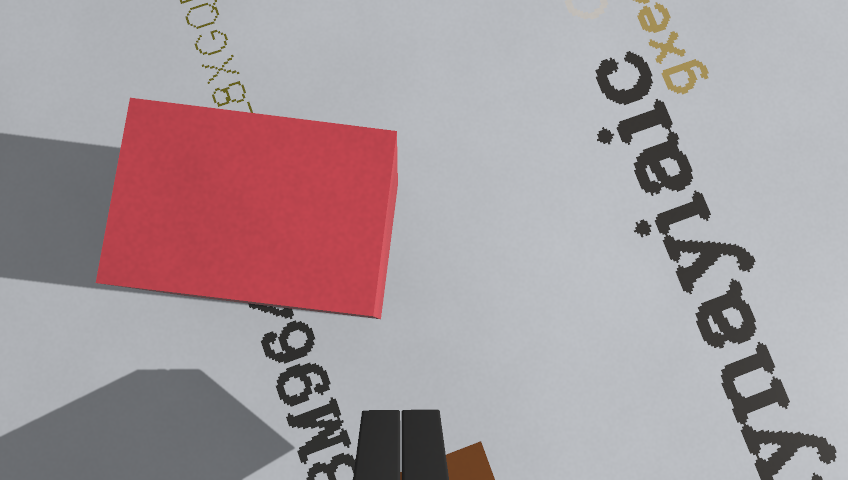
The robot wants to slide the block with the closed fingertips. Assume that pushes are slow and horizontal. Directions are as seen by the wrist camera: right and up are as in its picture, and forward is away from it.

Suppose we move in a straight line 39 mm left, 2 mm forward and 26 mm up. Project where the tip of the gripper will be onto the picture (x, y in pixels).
[154, 281]

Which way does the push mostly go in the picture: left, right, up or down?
left

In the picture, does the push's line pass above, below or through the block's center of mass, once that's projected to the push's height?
Below it

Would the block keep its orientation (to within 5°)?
No

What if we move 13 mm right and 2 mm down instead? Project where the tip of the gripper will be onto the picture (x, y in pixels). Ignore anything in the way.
[486, 459]

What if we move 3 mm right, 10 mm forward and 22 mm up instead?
[423, 299]
